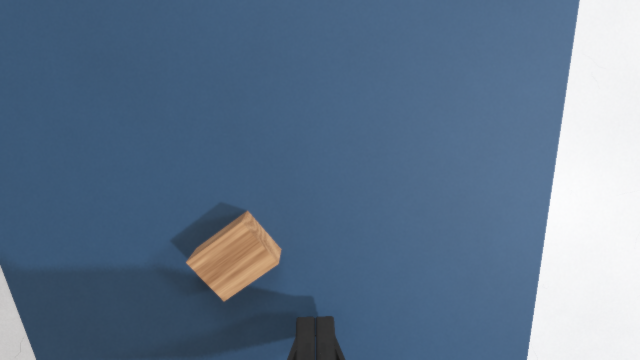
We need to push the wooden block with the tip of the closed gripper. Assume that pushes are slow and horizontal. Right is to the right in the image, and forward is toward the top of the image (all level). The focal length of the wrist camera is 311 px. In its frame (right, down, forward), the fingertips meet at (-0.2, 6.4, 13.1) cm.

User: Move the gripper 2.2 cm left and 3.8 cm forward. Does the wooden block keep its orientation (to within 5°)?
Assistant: No.

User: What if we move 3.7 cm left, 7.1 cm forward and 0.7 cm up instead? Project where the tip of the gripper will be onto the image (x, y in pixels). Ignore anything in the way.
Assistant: (203, 172)

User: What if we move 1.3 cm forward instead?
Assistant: (315, 303)

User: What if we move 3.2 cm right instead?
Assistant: (391, 329)
